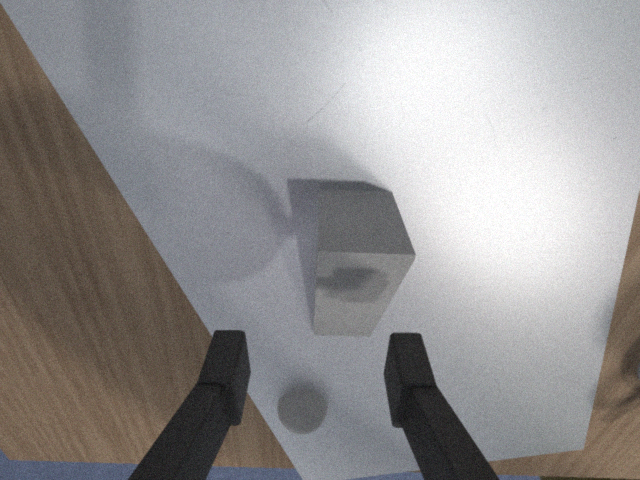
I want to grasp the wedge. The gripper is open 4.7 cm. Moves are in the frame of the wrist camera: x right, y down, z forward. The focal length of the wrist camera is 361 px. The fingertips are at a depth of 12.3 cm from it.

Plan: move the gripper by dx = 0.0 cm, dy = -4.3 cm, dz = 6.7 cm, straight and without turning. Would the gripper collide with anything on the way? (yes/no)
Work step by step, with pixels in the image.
Path of the gripper's tip: [317, 353] to [319, 231]
Height above the table: 6.4 cm to -1.6 cm
After 2.5 cm, a finger hits the wedge at [400, 283].
Answer: yes

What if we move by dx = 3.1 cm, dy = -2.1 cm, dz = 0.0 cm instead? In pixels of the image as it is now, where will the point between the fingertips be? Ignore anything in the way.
[408, 292]

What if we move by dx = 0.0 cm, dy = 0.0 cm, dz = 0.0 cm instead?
[317, 352]
